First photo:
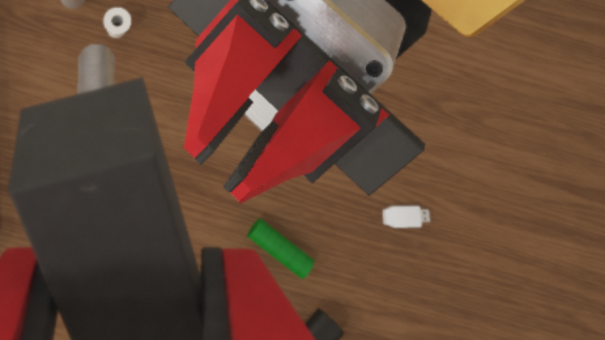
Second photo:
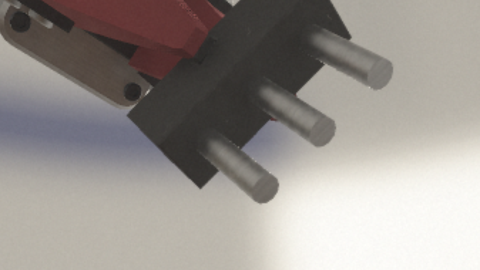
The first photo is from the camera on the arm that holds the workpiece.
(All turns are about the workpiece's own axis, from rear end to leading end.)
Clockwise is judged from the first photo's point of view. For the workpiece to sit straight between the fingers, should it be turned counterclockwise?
No
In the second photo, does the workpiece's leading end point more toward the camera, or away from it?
Toward
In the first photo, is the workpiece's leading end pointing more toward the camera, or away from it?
Away
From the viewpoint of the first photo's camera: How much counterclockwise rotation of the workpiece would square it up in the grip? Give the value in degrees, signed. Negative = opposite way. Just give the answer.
-14
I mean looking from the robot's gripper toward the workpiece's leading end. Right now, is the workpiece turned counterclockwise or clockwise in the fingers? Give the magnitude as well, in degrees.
Counterclockwise, 14°
